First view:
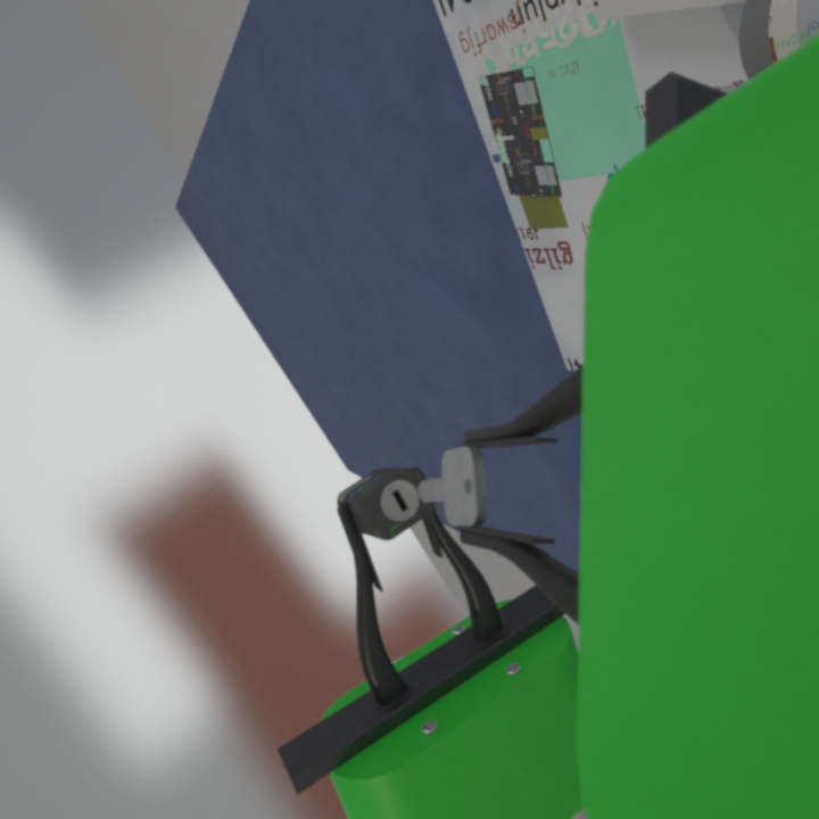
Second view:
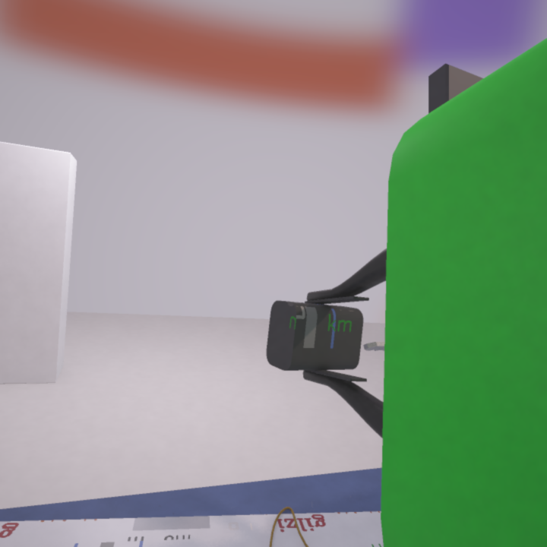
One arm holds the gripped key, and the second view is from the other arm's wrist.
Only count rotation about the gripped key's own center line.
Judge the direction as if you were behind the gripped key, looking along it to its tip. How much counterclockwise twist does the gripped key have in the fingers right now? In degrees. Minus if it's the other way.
5.5
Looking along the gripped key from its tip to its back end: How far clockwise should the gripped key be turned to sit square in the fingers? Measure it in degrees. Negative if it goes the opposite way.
-5.5
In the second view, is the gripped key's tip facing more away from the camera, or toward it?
toward
